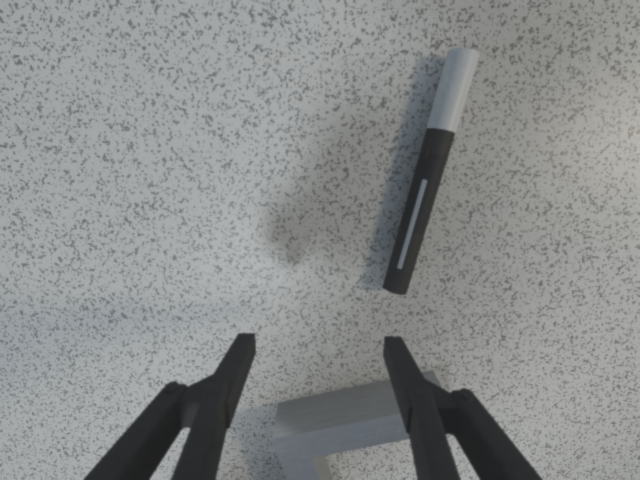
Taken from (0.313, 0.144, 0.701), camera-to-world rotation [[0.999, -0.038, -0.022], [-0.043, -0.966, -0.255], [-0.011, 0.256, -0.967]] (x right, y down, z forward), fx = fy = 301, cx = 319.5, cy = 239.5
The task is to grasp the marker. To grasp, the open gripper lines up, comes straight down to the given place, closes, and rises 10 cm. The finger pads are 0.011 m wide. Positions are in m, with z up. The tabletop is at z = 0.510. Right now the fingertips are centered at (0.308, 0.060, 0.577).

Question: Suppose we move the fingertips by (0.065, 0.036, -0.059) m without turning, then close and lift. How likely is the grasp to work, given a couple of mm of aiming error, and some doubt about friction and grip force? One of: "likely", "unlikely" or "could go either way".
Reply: could go either way
